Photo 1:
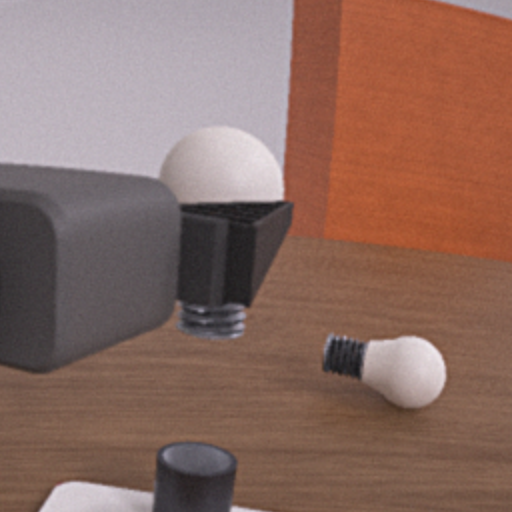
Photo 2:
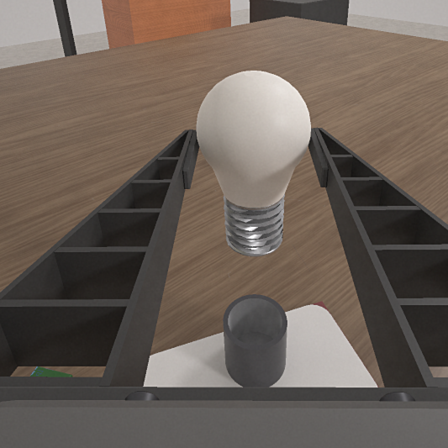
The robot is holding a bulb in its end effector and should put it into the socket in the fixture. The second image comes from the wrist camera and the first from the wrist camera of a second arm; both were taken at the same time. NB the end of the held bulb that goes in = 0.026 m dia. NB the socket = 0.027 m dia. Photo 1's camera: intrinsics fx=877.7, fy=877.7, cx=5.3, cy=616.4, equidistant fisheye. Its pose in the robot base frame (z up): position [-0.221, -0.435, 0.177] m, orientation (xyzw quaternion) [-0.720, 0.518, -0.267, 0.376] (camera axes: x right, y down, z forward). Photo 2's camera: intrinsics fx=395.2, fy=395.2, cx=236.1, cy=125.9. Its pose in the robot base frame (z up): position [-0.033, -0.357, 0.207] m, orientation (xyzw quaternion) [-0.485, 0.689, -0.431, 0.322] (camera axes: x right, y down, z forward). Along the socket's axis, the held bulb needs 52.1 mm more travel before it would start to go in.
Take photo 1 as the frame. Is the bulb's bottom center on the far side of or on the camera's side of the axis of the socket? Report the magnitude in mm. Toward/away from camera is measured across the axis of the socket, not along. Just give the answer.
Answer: Far side, 0.2 mm
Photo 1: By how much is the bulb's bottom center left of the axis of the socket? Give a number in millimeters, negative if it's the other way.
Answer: -0.1
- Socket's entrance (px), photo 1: (197, 457)
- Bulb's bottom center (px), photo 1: (209, 331)
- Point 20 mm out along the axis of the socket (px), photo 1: (202, 410)
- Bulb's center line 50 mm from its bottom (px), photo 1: (220, 198)
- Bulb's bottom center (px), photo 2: (254, 237)
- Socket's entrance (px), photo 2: (255, 320)
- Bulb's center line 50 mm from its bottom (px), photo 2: (253, 137)
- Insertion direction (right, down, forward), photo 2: [0.03, 0.91, 0.42]
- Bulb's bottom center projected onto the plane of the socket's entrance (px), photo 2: (255, 319)
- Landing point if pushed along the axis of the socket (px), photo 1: (197, 457)
